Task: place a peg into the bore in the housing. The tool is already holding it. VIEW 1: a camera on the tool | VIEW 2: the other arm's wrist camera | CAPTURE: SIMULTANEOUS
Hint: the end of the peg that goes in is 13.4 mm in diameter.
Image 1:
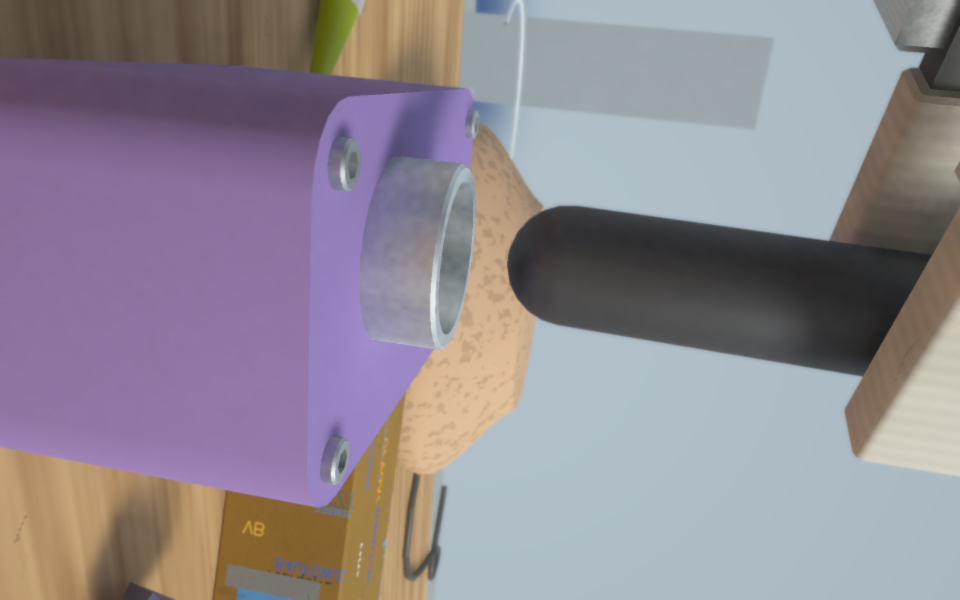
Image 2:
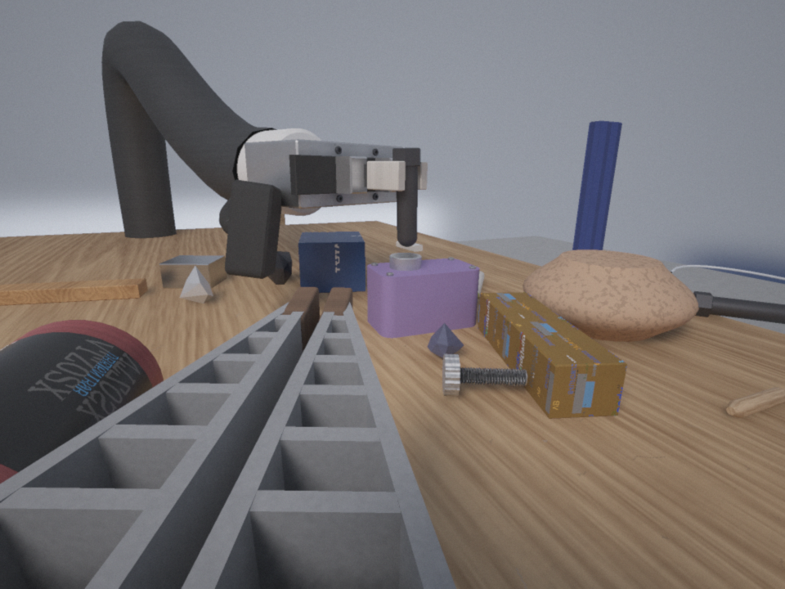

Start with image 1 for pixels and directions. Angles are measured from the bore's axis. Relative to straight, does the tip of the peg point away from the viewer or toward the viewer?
away
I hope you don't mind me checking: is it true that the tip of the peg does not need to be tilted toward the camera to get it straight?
No
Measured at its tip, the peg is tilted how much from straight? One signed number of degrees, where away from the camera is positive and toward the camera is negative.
+2°
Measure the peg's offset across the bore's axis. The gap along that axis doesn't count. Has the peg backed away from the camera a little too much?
Yes
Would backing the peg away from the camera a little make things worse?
Yes
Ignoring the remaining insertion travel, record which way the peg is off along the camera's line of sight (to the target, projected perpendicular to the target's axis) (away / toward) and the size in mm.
Away, 1.1 mm
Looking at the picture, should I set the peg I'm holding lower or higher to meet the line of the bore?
lower
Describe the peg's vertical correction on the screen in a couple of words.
Move it down
